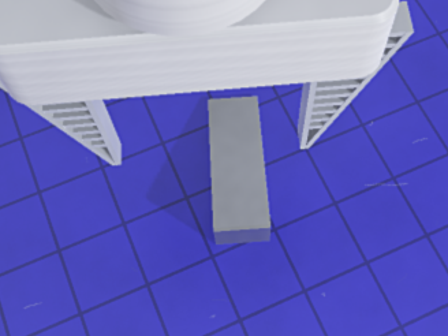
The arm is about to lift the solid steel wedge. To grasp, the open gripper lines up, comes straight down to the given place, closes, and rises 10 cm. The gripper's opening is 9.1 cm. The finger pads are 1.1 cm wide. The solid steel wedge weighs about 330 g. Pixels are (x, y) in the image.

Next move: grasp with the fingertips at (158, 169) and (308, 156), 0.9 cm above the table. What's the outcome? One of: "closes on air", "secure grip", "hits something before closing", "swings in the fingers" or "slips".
secure grip
